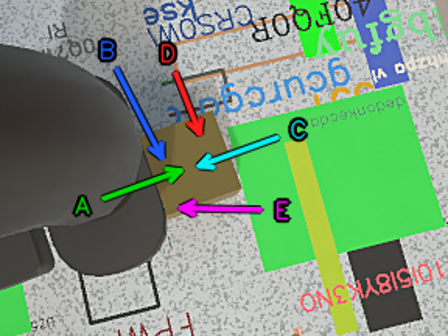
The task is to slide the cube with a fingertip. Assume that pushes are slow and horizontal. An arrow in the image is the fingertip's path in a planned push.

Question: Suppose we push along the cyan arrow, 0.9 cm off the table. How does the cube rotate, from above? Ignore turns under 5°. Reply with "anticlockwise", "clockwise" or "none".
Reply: none
